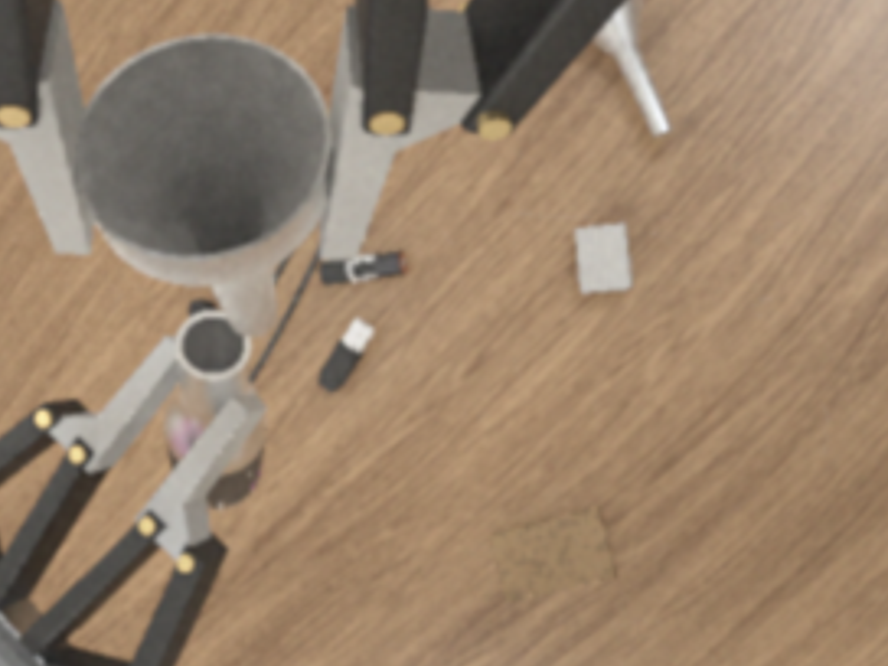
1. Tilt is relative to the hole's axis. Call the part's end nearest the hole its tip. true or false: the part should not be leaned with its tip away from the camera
true

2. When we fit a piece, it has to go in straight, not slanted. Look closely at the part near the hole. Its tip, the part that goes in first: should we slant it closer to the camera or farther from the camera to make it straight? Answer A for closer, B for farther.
A

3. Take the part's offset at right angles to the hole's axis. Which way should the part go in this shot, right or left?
It should go left.

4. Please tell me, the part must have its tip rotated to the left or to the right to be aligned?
To the left.

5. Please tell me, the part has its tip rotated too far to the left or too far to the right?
Too far to the right.

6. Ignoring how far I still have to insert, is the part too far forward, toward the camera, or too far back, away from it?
It's too far forward.

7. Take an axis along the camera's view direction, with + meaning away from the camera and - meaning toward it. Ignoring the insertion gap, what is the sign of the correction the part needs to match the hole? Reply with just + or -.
+

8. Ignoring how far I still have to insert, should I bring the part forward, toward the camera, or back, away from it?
I should bring it back.
